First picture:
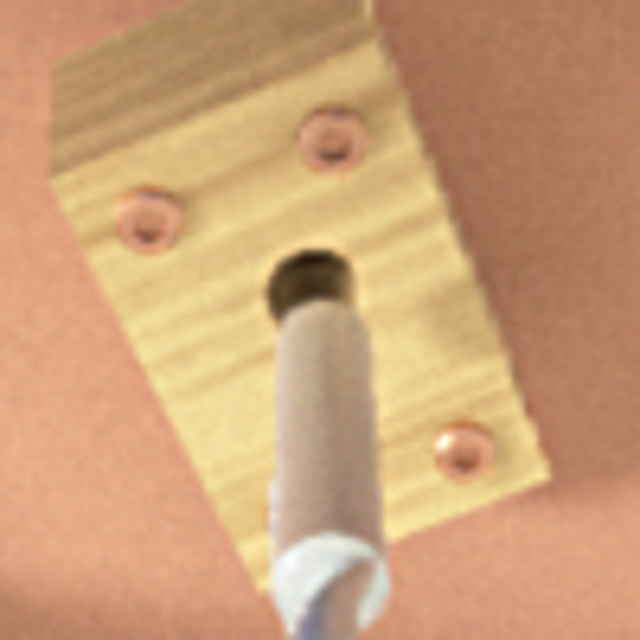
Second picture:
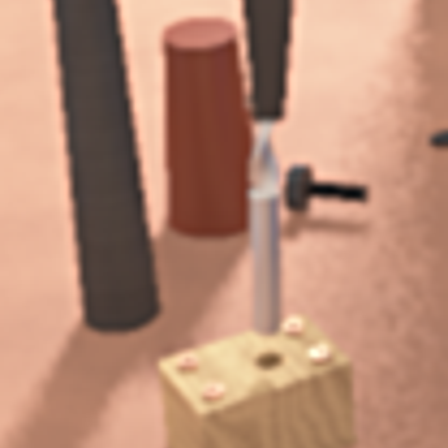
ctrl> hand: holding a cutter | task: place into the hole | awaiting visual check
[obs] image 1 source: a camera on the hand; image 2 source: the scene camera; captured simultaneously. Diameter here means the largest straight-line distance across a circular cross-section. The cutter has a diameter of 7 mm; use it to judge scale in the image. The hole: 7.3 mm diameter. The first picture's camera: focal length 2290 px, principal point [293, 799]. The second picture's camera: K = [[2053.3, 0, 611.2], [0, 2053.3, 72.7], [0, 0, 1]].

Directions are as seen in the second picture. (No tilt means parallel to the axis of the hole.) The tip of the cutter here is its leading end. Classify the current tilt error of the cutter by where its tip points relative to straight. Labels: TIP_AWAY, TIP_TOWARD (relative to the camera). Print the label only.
TIP_TOWARD
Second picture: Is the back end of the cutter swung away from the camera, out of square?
Yes
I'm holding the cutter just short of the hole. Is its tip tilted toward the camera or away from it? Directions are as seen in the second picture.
Toward the camera.
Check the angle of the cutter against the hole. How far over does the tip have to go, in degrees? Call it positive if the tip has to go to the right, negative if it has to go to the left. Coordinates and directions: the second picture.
+3°
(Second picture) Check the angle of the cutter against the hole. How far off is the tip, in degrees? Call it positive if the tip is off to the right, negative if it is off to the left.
-3°
